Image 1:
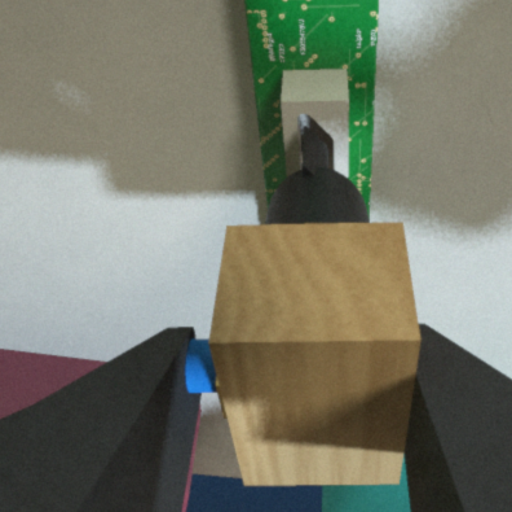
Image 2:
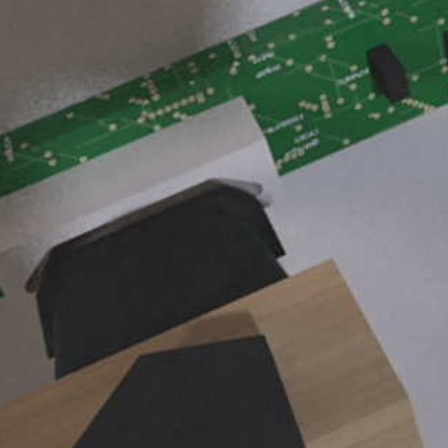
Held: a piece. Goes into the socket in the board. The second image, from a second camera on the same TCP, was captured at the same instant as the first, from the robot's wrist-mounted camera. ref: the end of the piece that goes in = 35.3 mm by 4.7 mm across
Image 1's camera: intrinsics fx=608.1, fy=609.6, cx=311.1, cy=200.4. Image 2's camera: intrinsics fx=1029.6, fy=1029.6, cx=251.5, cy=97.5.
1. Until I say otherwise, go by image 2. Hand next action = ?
It's lined up and straight, so slide it straight in.
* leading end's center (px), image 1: (317, 190)
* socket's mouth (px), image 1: (317, 188)
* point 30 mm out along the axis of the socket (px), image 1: (318, 301)
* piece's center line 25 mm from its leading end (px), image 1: (318, 282)
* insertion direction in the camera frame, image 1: [0.01, -0.67, 0.74]
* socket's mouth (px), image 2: (140, 228)
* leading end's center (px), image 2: (141, 231)
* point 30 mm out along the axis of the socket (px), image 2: (194, 385)
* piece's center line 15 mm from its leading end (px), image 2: (166, 304)
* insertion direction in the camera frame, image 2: [-0.31, -0.55, 0.78]
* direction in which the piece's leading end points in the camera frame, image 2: [-0.31, -0.55, 0.78]
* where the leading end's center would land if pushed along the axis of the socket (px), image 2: (140, 228)
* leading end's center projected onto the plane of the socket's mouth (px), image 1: (317, 188)
